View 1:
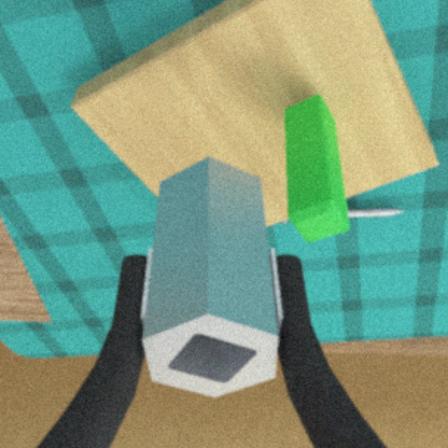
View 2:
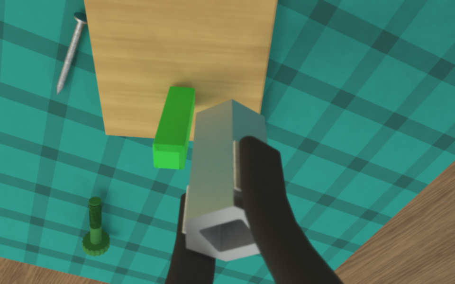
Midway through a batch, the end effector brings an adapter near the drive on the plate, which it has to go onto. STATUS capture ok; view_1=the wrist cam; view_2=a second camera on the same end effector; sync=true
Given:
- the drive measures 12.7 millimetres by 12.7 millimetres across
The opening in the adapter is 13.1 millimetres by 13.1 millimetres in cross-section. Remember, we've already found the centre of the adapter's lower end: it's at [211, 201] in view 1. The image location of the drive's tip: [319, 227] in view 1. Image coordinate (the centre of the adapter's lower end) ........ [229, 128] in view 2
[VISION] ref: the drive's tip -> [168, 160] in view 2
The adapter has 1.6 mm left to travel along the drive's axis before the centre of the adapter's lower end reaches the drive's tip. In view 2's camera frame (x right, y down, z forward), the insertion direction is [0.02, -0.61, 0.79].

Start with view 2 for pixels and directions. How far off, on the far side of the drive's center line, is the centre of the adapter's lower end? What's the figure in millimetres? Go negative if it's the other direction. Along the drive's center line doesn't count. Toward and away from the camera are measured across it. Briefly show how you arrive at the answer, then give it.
View 2: leading end at [229, 128], drive at [168, 160]
View 1: leading end at [211, 201], drive at [319, 227]
Let g be the gap along the axis, d the offset away from view 2's camera, and s the offset to the right in view 2
s ≈ 21.5 mm
In view 2 it looks -15.9 mm out along the axis: 0.66 g + 0.74 d - 0.08 s = -15.9
In view 1 it looks -8.8 mm out along the axis: 0.75 g - 0.19 d - 0.64 s = -8.8
Solving: g = 1.4 mm, d = -20.4 mm
Answer: -20.4
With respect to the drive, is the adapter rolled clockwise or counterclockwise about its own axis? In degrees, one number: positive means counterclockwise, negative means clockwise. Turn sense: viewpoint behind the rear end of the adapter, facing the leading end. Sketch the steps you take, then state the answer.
Across its leading end, its midline runs from [197, 140] to [262, 116]
Matched to the drive, that would run from [193, 126] to [264, 130]
So it's rolled about 30° counterclockwise
Answer: 30
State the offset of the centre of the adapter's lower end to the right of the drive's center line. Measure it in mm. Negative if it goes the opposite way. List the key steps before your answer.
Leading end at [229, 128], drive at [168, 160]
Gap along the axis ≈ 1.6 mm
Pushed straight on, it lands at [229, 126]
Its miss has a component of 55.8 px right
Scale that way ≈ 2.59 px/mm
Offset = 55.8 / 2.59 = 21.5 mm
Answer: 21.5
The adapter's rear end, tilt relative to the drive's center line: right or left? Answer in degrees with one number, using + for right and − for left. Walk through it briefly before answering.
Leading end at [229, 128]
30 mm back along its center line: [229, 193]
If it were straight, that would be at [227, 186]
The difference has a component of 3.2 px right
At about 3.25 px/mm, that's 3.2 / 3.25 = 1.0 mm
Its rear end leans asin(1.0 / 30) = 2° that way, so its leading end points left
Answer: 2
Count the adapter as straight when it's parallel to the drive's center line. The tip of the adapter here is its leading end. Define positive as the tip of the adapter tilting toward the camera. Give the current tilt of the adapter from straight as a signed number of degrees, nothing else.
6
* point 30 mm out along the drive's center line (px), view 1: [328, 327]
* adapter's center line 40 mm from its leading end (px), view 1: [211, 336]
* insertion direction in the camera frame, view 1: [0.07, -0.74, 0.67]
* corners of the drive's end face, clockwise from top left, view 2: [154, 149], [181, 150], [181, 170], [155, 168]
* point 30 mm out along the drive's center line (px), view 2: [155, 218]
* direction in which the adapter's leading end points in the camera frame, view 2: [0.00, -0.69, 0.73]
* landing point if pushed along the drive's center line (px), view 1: [212, 196]
